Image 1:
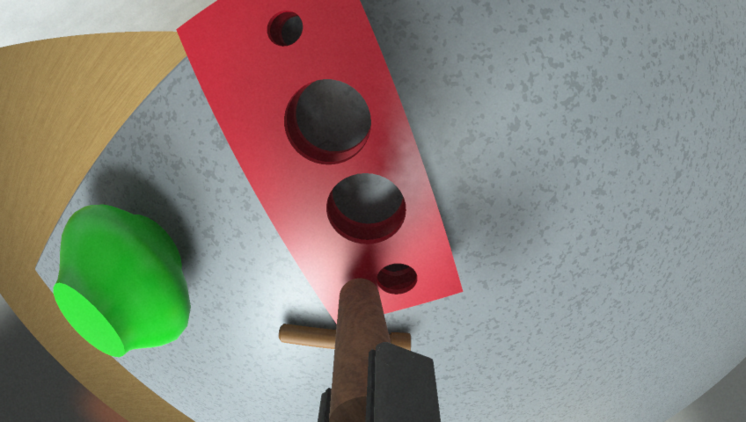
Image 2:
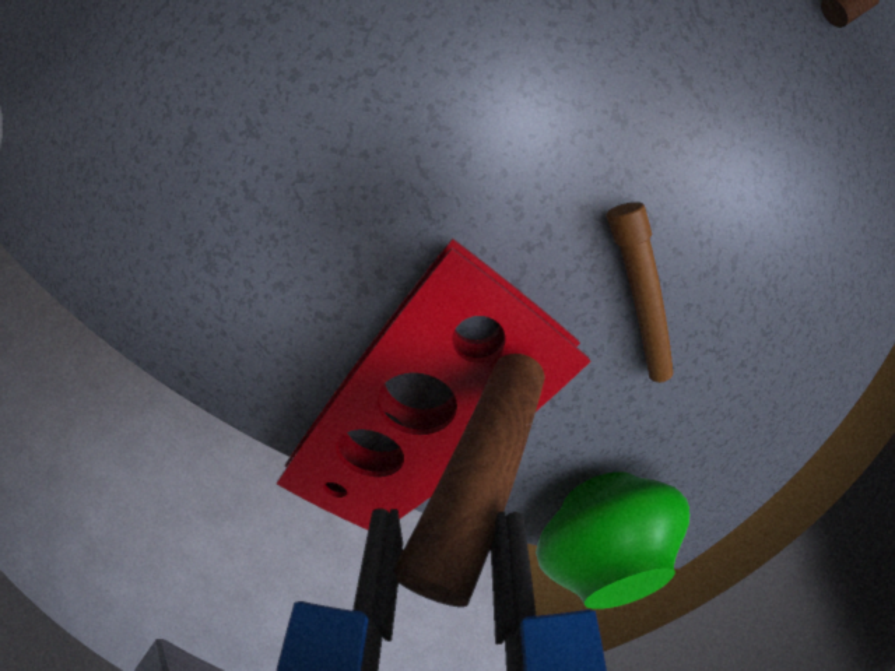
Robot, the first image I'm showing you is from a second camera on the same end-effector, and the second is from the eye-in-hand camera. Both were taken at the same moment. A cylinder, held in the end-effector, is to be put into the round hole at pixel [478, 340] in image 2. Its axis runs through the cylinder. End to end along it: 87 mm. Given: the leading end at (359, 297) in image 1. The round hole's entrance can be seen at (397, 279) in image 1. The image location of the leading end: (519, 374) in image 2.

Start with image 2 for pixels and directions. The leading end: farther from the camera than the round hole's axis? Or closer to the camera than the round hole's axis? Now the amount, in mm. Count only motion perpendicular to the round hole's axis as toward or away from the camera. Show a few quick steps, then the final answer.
Image 2: leading end at (519, 374), round hole at (478, 340)
Image 1: leading end at (359, 297), round hole at (397, 279)
Let g be the gap along the axis, d the offset away from image 2's camera, and s the offset to the right in image 2
s ≈ 12.7 mm
In image 2 it looks 15.1 mm out along the axis: 0.48 g + 0.87 d - 0.08 s = 15.1
In image 1 it looks 7.9 mm out along the axis: 0.65 g - 0.29 d + 0.7 s = 7.9
Solving: g = 5.4 mm, d = 15.5 mm
Answer: 15.5 mm farther
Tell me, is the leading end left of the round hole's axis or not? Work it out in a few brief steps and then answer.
Leading end at (519, 374), round hole at (478, 340)
Gap along the axis ≈ 5.4 mm
Pushed straight in, it lands at (517, 367)
Its miss has a component of 32.5 px right
Scale that way ≈ 2.55 px/mm
Offset = 32.5 / 2.55 = 12.7 mm
Answer: no
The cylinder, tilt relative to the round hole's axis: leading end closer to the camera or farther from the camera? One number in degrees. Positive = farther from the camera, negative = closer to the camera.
-1
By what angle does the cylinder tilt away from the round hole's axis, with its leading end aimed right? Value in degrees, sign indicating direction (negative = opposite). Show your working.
Leading end at (519, 374)
50 mm back along its center line: (479, 477)
If it were straight, that would be at (542, 473)
The difference has a component of 63.8 px left
At about 3.51 px/mm, that's 63.8 / 3.51 = 18.2 mm
Its tail end leans asin(18.2 / 50) = 21° that way, so its leading end points right
Answer: 21
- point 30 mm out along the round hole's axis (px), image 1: (399, 324)
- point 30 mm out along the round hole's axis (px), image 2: (483, 386)
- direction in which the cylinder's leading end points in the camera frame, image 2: [0.37, -0.52, 0.77]
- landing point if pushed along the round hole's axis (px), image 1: (360, 289)
